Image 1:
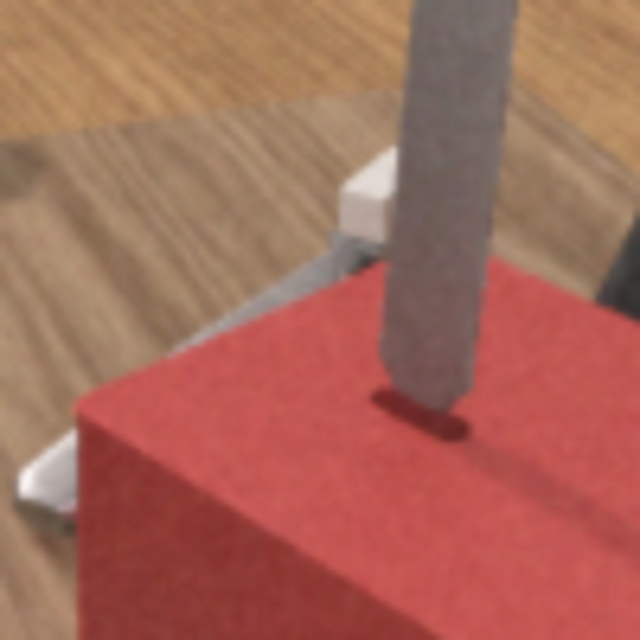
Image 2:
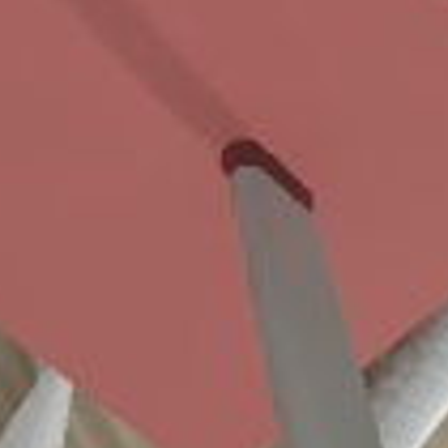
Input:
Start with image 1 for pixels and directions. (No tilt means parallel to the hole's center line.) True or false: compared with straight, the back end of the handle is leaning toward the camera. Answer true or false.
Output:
true
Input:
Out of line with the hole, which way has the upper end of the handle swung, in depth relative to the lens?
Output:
Toward the lens
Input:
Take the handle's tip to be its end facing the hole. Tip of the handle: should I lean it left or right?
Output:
Right.
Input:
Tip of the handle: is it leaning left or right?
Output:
Left.
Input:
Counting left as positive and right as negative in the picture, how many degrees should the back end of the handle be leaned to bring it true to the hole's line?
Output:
2.1°
